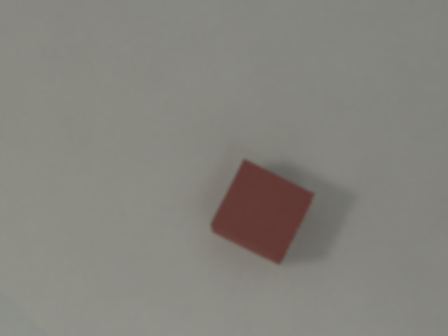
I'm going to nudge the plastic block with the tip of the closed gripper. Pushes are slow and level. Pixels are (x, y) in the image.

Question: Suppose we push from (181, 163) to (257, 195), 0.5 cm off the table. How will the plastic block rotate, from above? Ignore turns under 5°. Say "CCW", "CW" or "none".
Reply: CW
